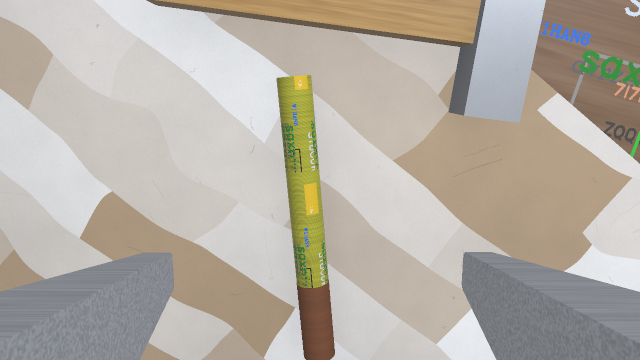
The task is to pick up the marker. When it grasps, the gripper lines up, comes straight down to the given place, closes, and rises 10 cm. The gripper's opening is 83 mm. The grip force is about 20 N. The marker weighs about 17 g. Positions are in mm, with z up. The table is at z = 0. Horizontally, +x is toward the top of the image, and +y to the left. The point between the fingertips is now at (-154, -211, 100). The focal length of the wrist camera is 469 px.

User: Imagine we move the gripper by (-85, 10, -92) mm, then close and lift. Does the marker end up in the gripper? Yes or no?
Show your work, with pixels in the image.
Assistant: Open fingertips: (218, 355) and (379, 355)
Their height above the table: 8 mm
Way in: clear.
The fingers overlap it by 8 mm from their tips.
Width at the pads: 15 mm
Once gripped, the pads press on it head-on.
Weight: about 17 g
Center of mass: (307, 224), 68 mm horizontally from the middle of where it's gripped
The pads can hold that.
Answer: Yes

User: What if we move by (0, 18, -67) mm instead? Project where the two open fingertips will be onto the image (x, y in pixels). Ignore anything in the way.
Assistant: (177, 209) and (372, 209)

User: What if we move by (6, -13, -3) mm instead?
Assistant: (218, 247) and (503, 247)

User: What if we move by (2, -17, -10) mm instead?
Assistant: (237, 251) and (506, 251)

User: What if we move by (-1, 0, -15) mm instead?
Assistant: (187, 254) and (448, 253)

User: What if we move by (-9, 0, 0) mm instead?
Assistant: (175, 297) and (460, 297)

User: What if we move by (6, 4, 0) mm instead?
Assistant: (157, 248) and (449, 248)
